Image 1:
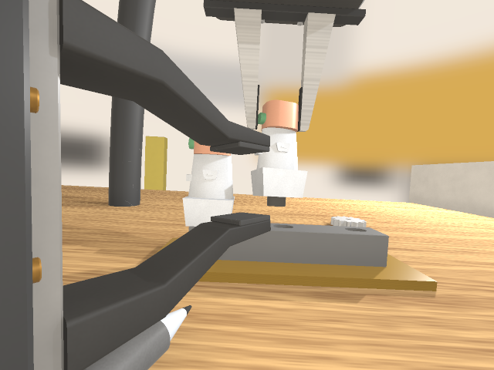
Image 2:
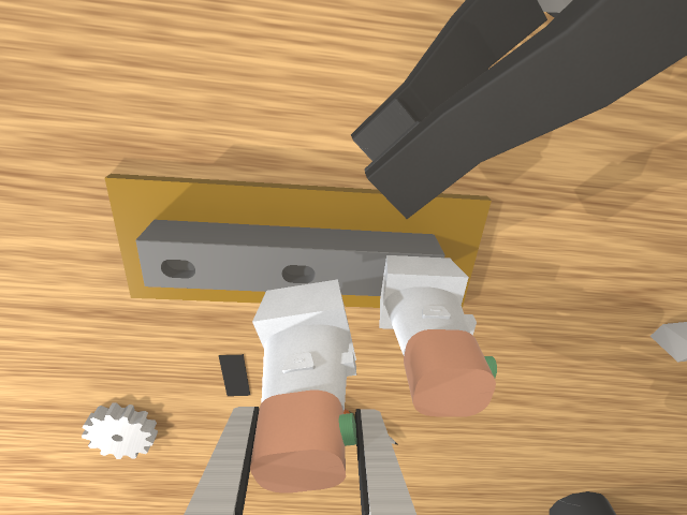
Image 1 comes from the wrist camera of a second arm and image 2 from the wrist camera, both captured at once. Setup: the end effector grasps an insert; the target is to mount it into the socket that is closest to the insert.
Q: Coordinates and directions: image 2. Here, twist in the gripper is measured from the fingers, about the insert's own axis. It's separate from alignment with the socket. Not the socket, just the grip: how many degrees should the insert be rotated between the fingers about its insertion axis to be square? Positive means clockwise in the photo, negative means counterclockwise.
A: 15°
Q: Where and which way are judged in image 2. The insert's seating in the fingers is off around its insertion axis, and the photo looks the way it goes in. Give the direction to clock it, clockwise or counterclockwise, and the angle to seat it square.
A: clockwise, 15°
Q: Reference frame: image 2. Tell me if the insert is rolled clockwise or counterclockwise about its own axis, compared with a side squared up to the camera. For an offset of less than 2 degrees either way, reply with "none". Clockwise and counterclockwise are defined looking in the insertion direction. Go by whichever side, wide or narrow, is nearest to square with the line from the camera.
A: counterclockwise
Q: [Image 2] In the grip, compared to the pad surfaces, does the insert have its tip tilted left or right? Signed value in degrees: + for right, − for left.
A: 0
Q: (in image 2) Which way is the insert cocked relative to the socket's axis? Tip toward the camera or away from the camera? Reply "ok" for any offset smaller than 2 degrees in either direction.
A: toward
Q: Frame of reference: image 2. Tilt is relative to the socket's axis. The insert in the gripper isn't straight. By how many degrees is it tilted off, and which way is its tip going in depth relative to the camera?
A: 6°, tip toward the camera
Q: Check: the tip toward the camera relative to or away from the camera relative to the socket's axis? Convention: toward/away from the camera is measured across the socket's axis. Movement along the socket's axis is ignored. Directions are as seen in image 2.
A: away
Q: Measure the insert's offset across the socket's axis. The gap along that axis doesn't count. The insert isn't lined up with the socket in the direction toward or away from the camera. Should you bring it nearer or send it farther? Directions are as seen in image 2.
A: Nearer
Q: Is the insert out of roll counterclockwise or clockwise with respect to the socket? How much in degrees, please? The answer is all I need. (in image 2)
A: counterclockwise, 15 degrees
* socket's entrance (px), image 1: x=283, y=226
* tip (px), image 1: x=276, y=206
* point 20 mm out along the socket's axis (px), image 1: x=284, y=202
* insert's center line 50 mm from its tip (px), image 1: x=278, y=147
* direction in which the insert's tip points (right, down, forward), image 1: [-0.05, 1.00, -0.05]
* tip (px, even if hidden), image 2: x=309, y=296
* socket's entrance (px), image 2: x=298, y=274
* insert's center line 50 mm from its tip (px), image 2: x=304, y=381
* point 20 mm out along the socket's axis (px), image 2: x=296, y=296
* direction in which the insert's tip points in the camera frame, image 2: [-0.03, -0.58, 0.82]
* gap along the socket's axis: 16.3 mm
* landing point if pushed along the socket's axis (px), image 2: x=310, y=278
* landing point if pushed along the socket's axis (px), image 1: x=275, y=225
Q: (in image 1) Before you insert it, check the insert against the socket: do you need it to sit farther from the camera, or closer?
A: Closer
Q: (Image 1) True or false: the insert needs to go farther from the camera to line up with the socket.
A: False
